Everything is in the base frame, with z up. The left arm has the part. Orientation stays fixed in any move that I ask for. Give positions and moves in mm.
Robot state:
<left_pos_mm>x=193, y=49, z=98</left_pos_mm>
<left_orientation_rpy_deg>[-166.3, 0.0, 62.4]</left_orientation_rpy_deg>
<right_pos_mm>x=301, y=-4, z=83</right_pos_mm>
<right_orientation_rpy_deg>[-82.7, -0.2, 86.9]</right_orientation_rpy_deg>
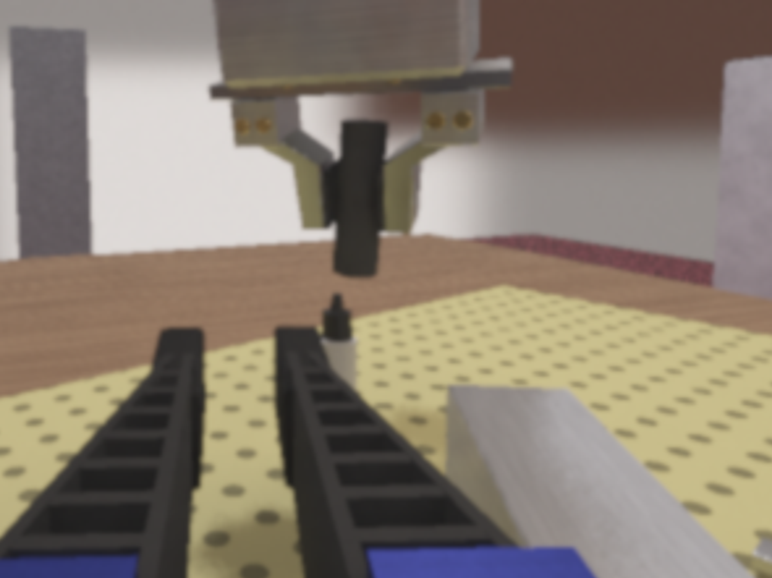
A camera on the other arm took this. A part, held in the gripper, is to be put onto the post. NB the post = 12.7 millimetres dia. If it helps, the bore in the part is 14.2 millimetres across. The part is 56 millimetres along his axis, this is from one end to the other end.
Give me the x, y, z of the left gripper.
x=193, y=49, z=98
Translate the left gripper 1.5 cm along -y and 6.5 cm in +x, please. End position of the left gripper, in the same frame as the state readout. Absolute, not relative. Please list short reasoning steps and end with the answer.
Now at x=193, y=49, z=98
Move by x=65, y=-15, z=0
x: 193 + 65 = 258
y: 49 - 15 = 34
z: 98 + 0 = 98
Answer: x=258, y=34, z=98
